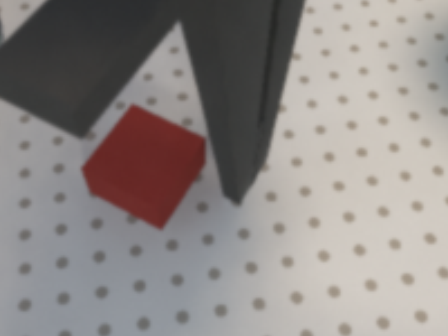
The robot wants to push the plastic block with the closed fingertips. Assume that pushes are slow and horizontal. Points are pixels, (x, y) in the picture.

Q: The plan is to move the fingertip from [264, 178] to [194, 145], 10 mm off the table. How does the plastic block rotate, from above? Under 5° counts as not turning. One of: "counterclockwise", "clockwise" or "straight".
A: counterclockwise

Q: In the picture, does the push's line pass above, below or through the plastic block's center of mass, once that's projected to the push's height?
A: Above it

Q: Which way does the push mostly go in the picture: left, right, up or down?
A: left
